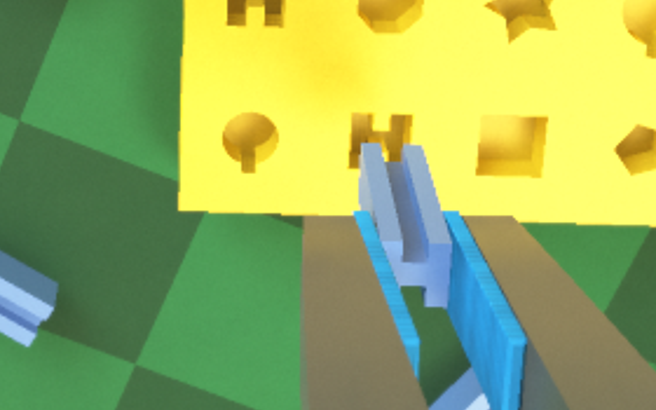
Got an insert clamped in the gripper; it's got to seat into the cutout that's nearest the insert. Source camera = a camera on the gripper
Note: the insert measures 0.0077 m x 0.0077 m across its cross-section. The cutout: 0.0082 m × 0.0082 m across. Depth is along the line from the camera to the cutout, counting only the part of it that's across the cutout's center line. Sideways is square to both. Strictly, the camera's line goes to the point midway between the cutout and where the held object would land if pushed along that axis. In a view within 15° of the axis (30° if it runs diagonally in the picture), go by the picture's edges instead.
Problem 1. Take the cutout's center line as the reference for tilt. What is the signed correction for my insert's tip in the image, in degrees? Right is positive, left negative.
-2.6°
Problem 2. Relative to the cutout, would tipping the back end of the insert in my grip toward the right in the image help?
Yes
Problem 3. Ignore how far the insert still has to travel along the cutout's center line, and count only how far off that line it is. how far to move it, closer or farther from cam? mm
farther, 1.6 mm
